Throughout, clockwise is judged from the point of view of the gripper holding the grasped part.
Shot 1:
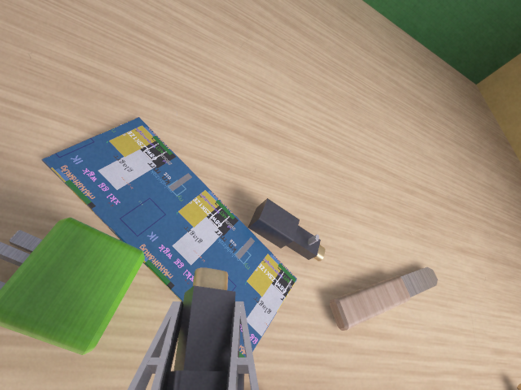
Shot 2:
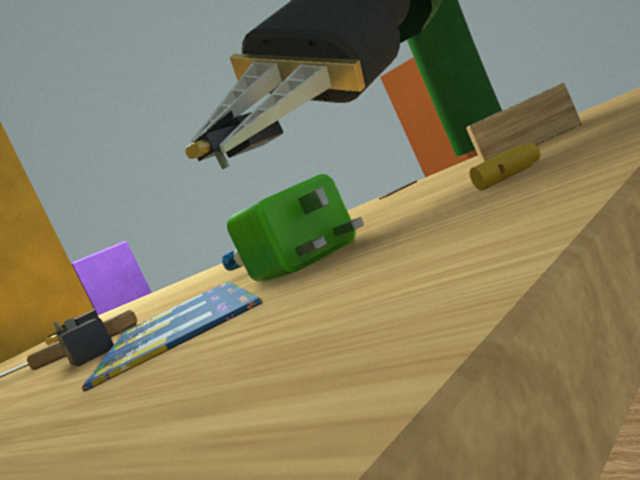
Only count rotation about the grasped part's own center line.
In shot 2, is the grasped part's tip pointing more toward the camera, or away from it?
toward

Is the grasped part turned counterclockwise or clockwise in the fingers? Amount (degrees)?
clockwise, 29.2°
